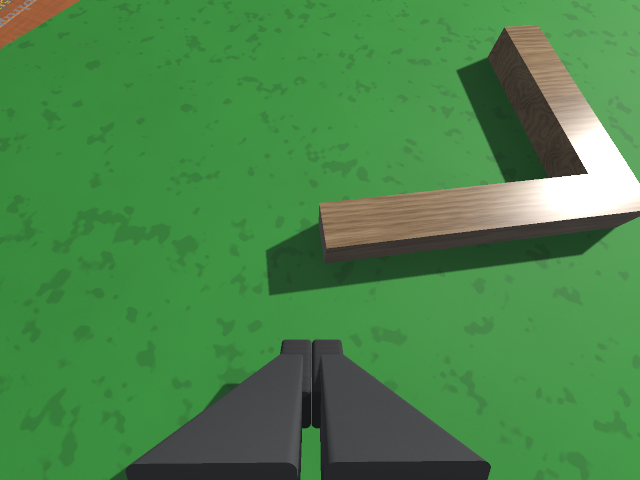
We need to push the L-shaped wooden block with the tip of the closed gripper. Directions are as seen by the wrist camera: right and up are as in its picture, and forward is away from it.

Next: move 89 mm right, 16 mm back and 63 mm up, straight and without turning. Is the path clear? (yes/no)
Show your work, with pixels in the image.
Path of the gripper's tip: (311, 356) to (621, 157)
Height above the table: 12 mm to 54 mm
Nothing is in the way.
Answer: yes

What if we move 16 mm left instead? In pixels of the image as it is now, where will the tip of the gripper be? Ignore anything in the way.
(265, 356)
